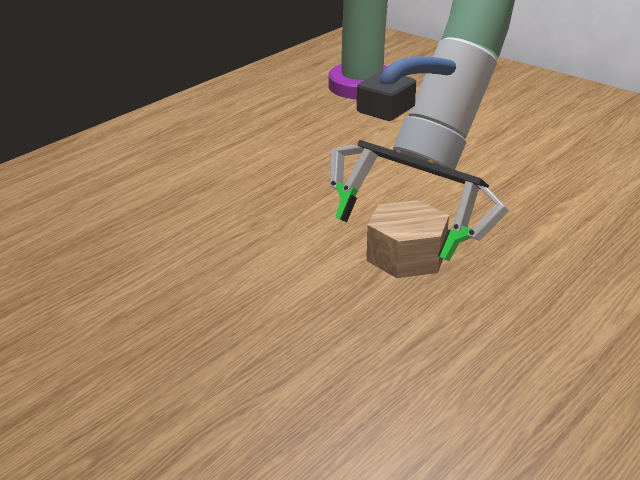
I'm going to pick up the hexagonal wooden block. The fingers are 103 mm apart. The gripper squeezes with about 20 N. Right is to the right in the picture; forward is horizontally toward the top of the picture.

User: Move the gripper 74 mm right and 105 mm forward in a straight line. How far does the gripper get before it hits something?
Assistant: All the way
